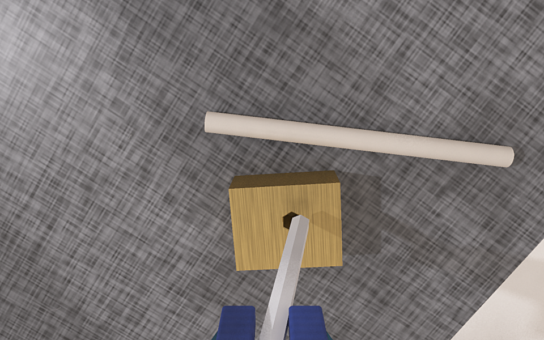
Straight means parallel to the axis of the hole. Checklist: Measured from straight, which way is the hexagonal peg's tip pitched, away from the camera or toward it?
The tip is pitched 13.3° toward the camera.

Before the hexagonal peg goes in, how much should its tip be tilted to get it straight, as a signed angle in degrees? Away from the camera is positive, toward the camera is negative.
+13.3°

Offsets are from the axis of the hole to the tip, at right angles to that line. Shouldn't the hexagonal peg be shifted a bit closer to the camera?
No

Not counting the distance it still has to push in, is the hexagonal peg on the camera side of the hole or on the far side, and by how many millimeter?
On the camera side, 2.7 mm.

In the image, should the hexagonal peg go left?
Yes

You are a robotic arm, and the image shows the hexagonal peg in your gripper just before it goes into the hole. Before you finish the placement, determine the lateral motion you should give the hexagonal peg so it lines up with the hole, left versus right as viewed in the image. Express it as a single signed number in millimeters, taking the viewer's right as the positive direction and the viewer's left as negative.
-3.3 mm

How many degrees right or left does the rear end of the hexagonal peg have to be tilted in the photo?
11.1° right.

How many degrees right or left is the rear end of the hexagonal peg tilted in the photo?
11.1° left.
